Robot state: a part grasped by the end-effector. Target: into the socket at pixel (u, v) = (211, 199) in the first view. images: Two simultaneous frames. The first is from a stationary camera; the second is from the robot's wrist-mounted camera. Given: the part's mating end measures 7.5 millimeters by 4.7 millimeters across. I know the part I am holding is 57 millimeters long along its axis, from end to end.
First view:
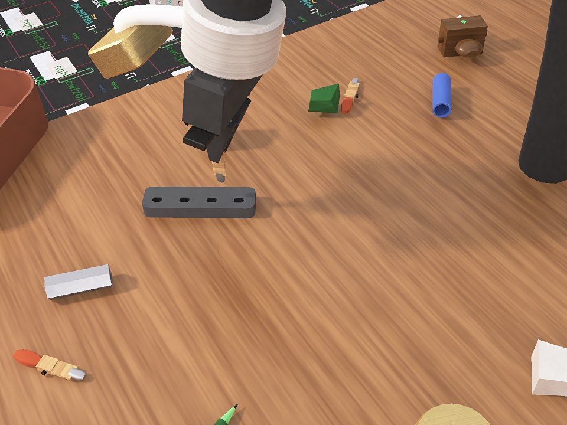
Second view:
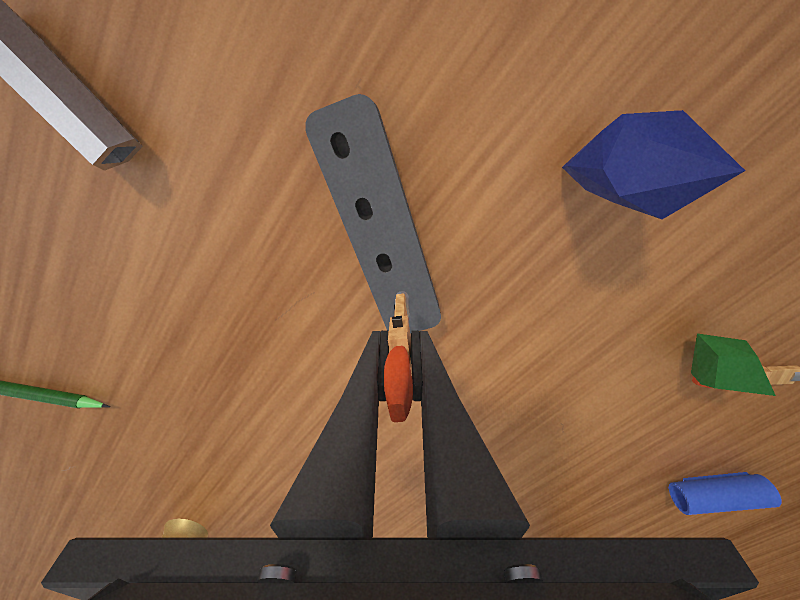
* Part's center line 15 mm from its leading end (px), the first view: (219, 168)
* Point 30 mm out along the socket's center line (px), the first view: (207, 173)
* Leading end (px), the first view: (221, 181)
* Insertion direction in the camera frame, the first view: [0.03, 0.70, 0.71]
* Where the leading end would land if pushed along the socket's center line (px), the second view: (403, 278)
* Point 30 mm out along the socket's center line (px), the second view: (378, 295)
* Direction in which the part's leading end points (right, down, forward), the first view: [0.03, 0.69, 0.72]
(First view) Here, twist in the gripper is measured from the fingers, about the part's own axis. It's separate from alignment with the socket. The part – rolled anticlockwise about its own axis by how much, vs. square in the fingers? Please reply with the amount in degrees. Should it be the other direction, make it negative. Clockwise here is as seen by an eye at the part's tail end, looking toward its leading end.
+8
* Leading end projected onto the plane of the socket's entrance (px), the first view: (223, 195)
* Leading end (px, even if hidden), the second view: (402, 296)
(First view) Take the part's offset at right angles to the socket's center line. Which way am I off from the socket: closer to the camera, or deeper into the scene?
Deeper into the scene.
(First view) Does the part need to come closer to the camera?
Yes.
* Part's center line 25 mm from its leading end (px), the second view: (401, 332)
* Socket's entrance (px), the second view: (384, 263)
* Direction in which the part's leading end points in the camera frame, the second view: [0.03, -0.46, 0.89]
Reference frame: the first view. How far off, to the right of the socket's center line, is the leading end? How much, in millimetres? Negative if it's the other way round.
+10.2
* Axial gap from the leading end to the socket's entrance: 16.5 mm
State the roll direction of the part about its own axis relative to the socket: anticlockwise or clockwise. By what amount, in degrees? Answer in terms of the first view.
10 deg clockwise
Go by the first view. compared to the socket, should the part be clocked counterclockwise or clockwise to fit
counterclockwise
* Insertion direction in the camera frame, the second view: [0.02, -0.46, 0.89]
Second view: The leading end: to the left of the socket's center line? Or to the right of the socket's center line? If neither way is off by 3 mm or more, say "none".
Right
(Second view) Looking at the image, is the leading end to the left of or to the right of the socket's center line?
Right
